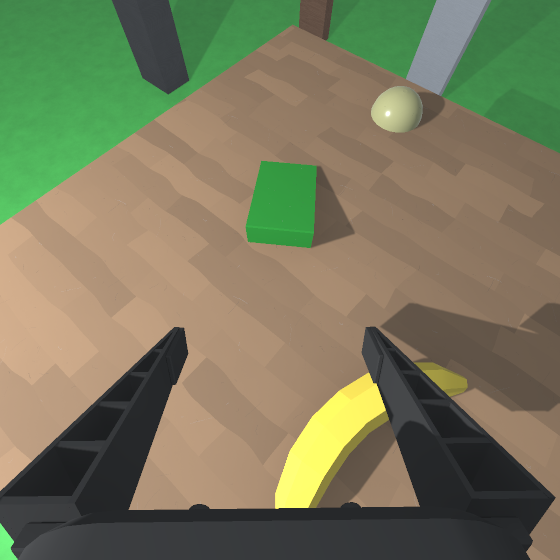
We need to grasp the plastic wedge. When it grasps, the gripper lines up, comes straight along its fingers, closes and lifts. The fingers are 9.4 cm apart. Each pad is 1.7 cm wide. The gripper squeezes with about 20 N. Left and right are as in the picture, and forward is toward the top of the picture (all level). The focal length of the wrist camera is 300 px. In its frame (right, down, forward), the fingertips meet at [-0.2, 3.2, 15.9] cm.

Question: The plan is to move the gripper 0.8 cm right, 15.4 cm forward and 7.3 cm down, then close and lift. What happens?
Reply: It's held firmly, and lifts cleanly.

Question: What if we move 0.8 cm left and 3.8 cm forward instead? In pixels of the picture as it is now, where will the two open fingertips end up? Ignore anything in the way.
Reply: [181, 275] and [342, 276]

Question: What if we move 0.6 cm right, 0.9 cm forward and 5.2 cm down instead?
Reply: [217, 344] and [351, 344]

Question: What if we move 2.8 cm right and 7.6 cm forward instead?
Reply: [245, 221] and [392, 222]
